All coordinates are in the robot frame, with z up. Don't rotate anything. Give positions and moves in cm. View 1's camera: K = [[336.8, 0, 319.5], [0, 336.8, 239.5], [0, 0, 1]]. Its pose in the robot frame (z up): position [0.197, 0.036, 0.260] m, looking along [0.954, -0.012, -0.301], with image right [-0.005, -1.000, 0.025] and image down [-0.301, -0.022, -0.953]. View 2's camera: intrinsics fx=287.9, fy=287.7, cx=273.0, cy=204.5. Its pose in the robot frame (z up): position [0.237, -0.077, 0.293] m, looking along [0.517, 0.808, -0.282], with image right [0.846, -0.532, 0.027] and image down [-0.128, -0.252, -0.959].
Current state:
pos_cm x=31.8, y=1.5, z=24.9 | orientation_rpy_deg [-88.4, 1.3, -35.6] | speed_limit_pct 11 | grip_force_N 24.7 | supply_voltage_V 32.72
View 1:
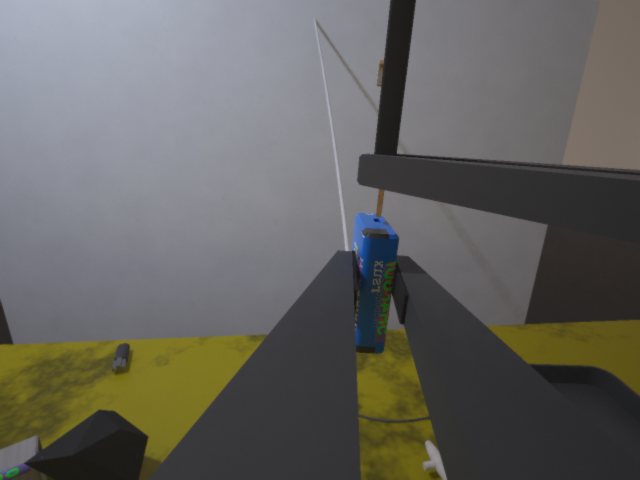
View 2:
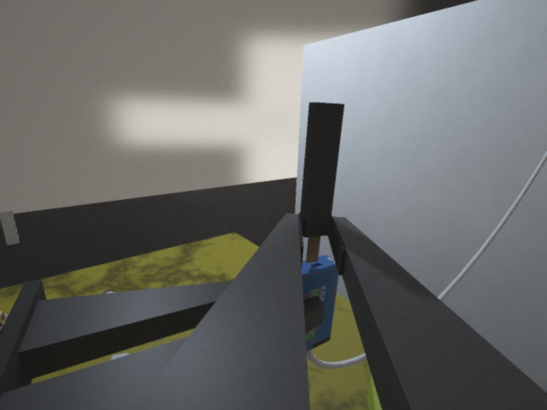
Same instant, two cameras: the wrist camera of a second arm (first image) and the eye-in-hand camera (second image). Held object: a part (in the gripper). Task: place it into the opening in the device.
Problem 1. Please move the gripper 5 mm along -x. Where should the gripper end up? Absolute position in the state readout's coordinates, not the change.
x=31.3, y=1.5, z=24.9
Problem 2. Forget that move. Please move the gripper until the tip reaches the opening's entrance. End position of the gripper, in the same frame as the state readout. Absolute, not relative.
x=32.1, y=1.5, z=24.6
